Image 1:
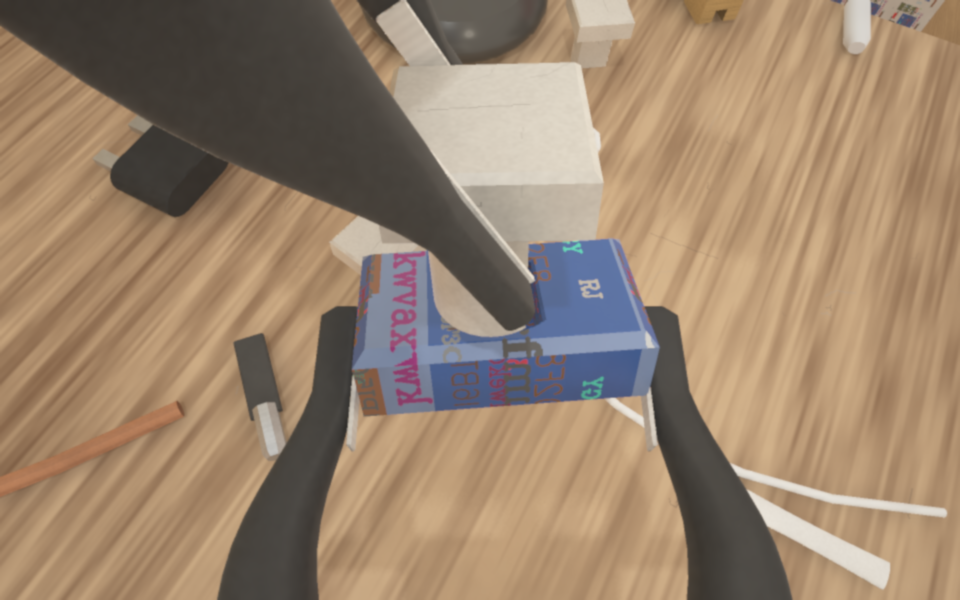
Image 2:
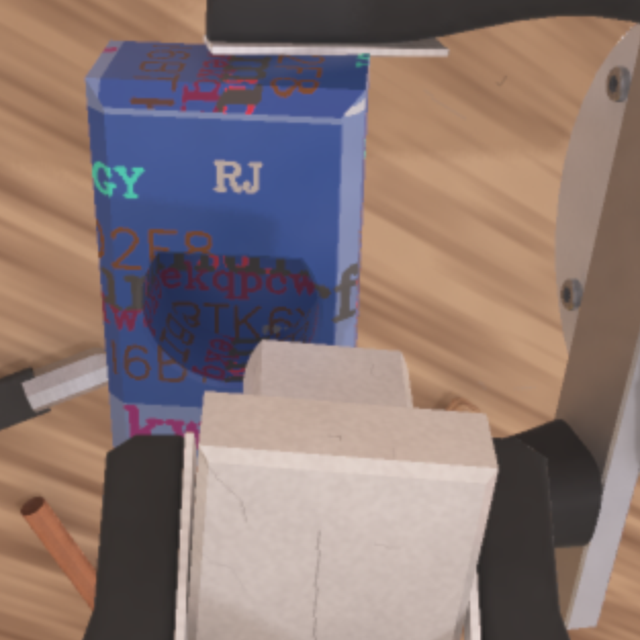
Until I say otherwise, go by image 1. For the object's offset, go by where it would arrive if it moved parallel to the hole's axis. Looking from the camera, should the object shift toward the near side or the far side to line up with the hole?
Far side

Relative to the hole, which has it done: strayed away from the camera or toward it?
toward

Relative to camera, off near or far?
Near

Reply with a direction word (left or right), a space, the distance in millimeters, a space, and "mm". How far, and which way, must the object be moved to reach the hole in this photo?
right 2 mm

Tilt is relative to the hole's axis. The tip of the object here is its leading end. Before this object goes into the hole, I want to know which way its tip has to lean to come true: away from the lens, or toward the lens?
Toward the lens

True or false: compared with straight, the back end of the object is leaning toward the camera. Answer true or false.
true

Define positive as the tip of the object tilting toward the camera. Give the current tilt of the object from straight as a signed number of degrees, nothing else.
-5

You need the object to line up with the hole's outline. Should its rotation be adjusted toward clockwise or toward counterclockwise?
It should be adjusted toward counterclockwise.

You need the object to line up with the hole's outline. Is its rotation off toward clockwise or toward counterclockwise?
It's off toward clockwise.

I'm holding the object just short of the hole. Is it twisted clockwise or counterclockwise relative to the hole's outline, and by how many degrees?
Clockwise, 5 degrees.
